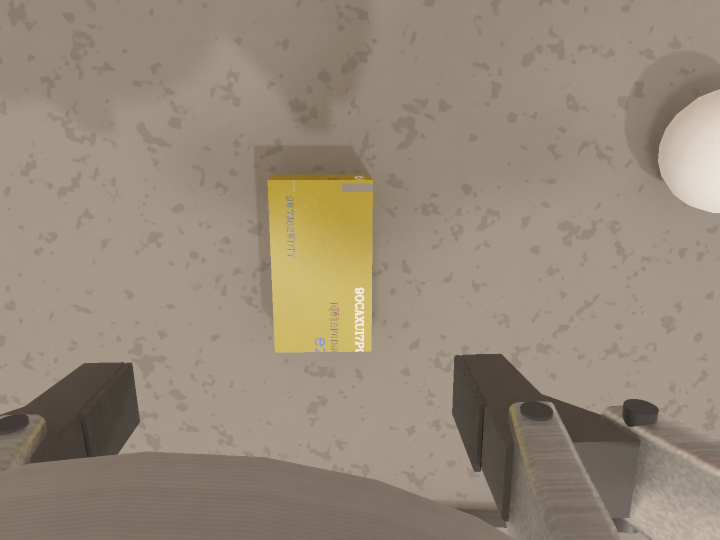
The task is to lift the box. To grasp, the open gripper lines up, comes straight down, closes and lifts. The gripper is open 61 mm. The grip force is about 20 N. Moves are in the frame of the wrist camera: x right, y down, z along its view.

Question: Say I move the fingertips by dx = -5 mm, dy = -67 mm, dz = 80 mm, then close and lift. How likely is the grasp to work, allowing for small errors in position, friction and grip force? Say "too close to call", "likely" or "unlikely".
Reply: unlikely

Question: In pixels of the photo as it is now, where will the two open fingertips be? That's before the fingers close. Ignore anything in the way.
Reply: (221, 144) and (398, 142)

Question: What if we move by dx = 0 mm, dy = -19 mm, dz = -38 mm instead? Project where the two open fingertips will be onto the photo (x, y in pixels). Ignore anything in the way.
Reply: (5, 307) and (506, 297)

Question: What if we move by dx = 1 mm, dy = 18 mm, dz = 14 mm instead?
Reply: (168, 461) and (446, 453)
